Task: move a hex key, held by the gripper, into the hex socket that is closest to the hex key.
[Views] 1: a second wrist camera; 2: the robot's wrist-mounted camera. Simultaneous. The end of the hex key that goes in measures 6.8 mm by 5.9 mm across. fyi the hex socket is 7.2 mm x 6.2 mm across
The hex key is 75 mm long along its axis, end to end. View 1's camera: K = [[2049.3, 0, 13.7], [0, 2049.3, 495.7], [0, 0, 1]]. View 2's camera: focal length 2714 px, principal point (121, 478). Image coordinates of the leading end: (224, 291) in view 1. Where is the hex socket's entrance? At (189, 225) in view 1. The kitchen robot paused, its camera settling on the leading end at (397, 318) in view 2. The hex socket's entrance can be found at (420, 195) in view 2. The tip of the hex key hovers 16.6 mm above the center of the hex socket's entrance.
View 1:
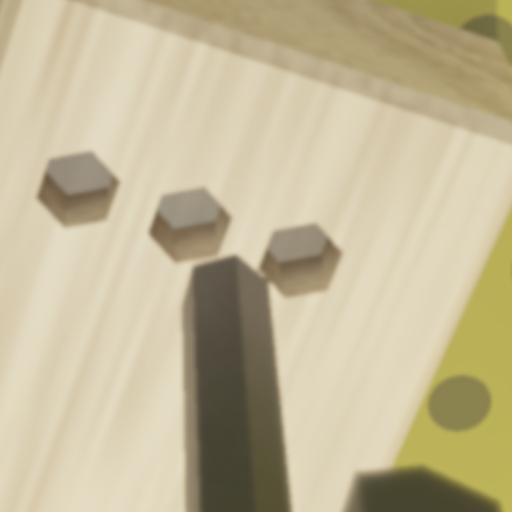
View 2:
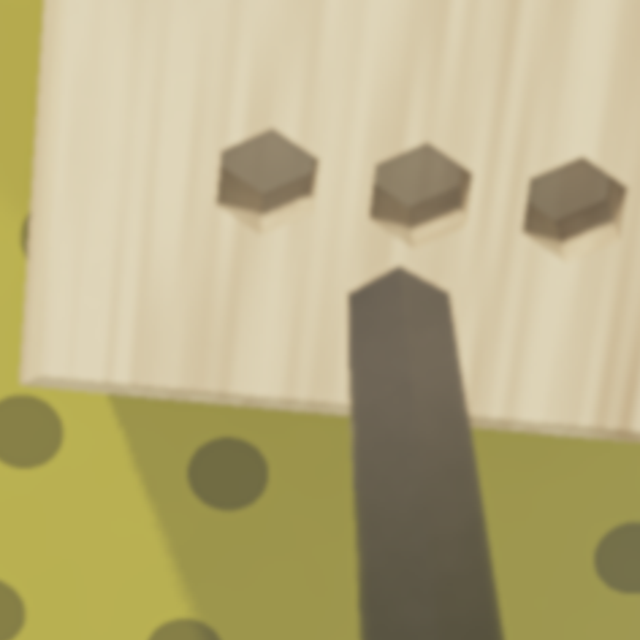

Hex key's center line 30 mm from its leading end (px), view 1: (237, 498)
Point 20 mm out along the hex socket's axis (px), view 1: (194, 324)
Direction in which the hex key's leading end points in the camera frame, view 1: [0.06, -0.51, 0.86]
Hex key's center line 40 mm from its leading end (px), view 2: (427, 620)
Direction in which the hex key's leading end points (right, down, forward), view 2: [0.06, -0.39, 0.92]
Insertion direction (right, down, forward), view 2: [0.06, -0.42, 0.90]
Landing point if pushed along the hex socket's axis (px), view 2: (388, 221)
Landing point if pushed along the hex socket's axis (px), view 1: (218, 211)

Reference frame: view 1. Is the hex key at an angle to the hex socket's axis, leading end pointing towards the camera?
Yes

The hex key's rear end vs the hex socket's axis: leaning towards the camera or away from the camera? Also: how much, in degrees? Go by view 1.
Away, 2 degrees

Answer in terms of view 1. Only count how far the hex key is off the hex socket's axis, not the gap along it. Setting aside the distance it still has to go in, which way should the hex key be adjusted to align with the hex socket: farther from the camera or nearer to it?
Farther

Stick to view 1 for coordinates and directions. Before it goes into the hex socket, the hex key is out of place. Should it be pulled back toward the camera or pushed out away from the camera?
Pushed out

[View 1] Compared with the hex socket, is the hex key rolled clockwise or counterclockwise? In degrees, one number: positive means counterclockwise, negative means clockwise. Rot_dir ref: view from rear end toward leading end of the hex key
+6

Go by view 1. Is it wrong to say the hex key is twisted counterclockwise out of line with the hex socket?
No

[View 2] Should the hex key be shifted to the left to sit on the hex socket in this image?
No

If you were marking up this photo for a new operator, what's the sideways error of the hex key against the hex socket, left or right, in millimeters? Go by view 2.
Left, 2 mm
